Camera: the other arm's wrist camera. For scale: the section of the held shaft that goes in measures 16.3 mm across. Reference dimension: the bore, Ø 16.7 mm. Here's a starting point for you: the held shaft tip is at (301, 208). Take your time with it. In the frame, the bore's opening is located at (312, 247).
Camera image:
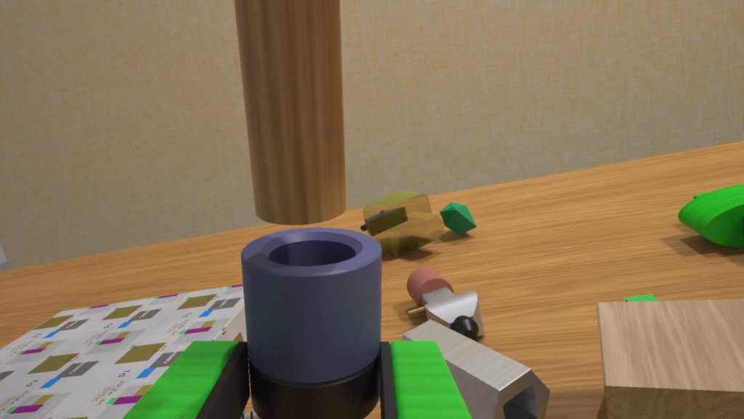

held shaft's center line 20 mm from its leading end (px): (293, 95)
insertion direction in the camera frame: [0.00, 0.97, 0.26]
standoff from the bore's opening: 8.6 mm
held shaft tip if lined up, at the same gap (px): (310, 203)

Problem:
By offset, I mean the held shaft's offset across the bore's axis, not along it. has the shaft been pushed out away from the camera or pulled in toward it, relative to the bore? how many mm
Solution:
pulled in toward the camera, 3.2 mm

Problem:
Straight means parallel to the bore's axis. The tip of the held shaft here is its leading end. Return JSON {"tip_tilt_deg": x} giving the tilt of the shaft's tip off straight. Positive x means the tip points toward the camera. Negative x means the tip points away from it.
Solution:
{"tip_tilt_deg": -5}

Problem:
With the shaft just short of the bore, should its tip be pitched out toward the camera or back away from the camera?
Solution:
Out toward the camera

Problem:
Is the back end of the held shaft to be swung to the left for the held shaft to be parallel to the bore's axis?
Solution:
no
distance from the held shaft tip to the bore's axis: 3.6 mm
